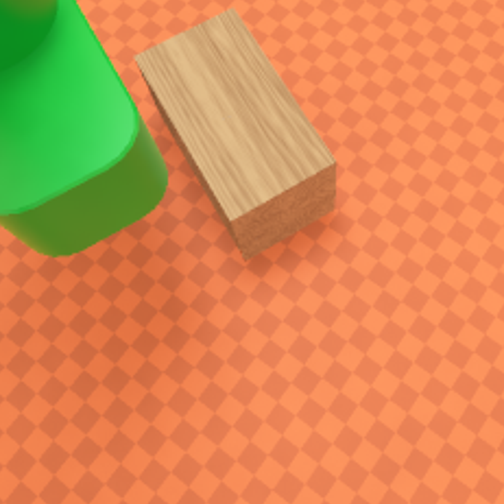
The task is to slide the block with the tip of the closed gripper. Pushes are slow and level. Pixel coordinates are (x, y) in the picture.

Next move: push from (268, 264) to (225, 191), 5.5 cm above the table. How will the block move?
It slides, and turns clockwise by about 5° (seen from above).

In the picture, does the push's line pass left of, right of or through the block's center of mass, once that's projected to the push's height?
Left of it

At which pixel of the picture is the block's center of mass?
(239, 137)

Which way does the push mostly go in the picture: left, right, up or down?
up
